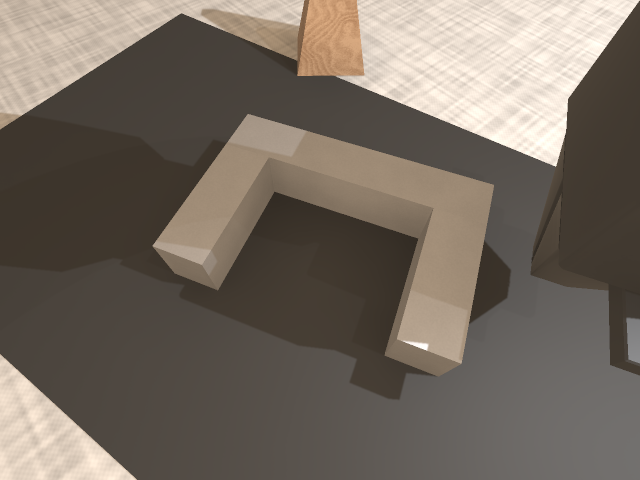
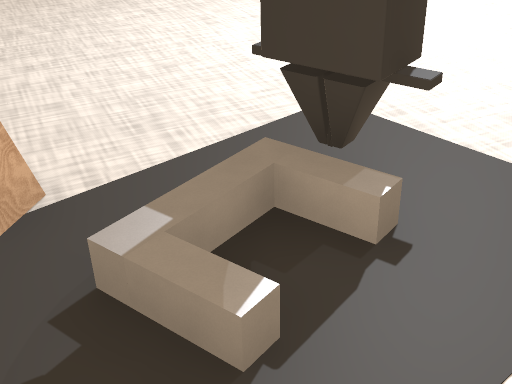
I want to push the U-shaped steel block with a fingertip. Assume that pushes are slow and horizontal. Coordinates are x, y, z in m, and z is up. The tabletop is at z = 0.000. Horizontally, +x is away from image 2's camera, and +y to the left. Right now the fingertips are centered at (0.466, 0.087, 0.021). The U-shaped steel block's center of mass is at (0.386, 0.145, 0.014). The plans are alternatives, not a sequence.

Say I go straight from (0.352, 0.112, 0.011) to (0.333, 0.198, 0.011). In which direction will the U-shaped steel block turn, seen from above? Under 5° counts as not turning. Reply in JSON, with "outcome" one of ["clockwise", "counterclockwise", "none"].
{"outcome": "clockwise"}

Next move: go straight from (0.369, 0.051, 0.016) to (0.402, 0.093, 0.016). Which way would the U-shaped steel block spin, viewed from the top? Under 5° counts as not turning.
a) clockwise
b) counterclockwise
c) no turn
b

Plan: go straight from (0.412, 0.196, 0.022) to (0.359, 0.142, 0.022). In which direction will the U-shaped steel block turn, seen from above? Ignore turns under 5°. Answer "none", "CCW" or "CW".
CCW

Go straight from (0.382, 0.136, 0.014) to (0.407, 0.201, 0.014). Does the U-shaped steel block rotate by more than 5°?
No

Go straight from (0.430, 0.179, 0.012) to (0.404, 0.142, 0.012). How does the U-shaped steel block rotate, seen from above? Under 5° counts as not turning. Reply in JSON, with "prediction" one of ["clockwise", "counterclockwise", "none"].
{"prediction": "clockwise"}

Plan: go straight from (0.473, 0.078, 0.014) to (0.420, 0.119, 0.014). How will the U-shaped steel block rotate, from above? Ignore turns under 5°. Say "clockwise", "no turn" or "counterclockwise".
no turn

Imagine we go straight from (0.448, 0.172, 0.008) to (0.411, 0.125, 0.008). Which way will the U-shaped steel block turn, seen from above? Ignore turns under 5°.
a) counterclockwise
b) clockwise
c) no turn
b

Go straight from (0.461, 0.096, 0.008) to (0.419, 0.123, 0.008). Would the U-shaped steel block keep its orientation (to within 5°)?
Yes

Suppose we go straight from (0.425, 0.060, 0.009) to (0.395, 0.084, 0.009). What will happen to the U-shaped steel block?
It slides, and turns clockwise by about 10° (seen from above).

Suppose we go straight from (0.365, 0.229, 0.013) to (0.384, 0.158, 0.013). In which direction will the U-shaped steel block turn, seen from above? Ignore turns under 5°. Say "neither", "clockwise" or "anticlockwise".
anticlockwise

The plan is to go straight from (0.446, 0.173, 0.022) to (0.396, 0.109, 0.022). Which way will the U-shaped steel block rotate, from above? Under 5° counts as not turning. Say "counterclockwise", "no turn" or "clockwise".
clockwise
